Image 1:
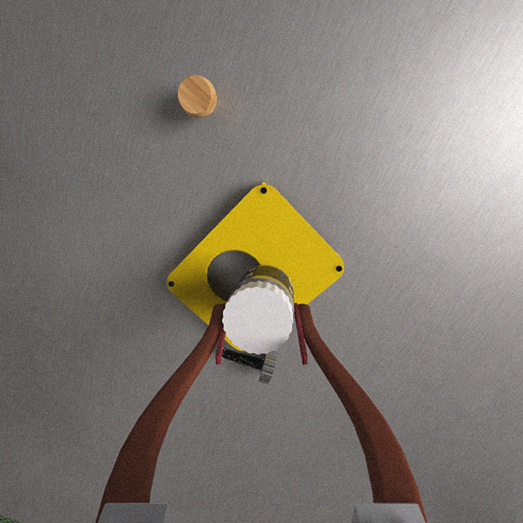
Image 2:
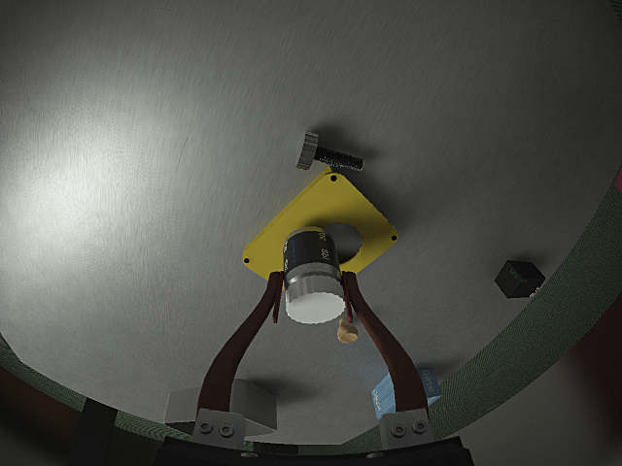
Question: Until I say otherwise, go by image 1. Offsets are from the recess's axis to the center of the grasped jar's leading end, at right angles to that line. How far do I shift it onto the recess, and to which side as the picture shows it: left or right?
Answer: 22.5 mm to the left
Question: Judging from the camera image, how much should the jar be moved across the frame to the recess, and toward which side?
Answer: 22.5 mm toward the left
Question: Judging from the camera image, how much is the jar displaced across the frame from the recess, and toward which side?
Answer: 22.5 mm toward the right
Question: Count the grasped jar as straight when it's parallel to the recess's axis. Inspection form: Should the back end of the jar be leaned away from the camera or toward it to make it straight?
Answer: The back end should be leaned 8.5° away from the camera.
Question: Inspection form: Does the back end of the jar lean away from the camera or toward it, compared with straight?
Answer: The back end leans 8.5° toward the camera.
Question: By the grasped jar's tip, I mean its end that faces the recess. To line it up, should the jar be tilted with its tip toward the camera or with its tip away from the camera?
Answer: Tilt it 8.5° with its tip toward the camera.
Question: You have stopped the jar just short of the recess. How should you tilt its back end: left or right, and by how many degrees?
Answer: Right, 3.1°
